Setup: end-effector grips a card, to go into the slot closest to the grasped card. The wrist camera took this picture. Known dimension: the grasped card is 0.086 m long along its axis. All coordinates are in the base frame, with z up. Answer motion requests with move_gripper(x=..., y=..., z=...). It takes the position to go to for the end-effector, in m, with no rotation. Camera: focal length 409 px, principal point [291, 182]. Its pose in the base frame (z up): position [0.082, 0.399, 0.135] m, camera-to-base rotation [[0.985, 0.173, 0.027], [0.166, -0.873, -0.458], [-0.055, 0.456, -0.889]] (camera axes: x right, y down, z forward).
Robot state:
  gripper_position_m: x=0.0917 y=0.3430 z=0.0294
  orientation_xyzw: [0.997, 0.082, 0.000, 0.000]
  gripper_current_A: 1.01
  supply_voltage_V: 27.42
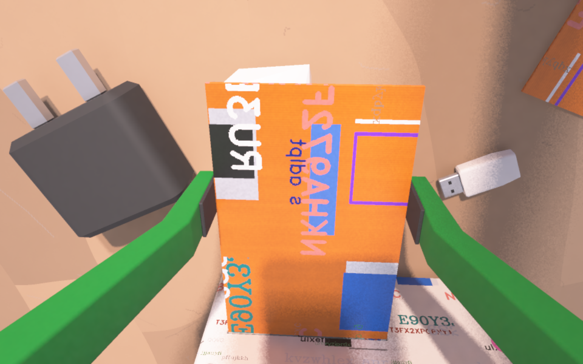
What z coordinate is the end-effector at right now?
0.0294

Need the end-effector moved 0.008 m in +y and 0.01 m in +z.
move_gripper(x=0.0917, y=0.3510, z=0.0394)

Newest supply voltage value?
27.42 V
